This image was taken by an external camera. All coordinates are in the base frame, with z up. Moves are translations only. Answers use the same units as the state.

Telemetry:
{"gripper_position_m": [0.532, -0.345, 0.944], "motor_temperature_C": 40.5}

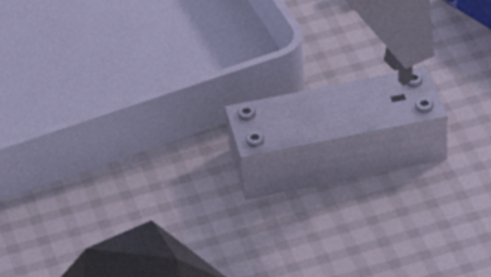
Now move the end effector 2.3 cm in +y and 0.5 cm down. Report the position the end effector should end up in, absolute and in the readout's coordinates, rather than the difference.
[0.532, -0.322, 0.939]

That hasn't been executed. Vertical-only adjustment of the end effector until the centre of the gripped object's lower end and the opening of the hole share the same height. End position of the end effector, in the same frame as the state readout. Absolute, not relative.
[0.532, -0.345, 0.934]

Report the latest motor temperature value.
40.5 C
